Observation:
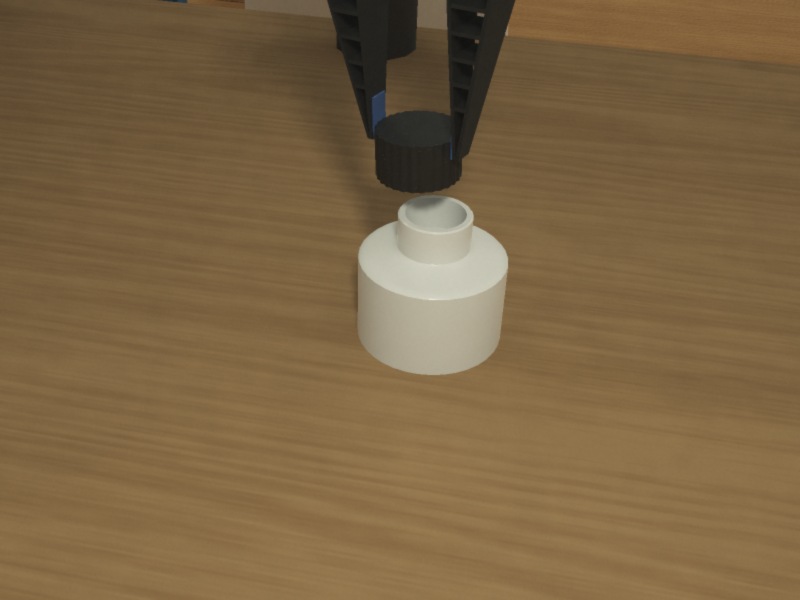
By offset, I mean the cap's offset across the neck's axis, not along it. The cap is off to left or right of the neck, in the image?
Left
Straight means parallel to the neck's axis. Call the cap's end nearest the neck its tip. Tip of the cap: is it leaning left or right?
Right.
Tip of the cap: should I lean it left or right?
Left.
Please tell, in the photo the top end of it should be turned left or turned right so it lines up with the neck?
right
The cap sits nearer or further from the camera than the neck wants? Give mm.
Further, 7.2 mm.
